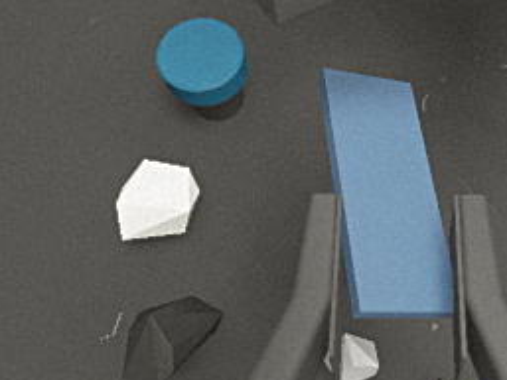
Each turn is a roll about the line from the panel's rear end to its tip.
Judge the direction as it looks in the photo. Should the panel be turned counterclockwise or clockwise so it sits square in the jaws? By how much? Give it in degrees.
counterclockwise, 25.3°
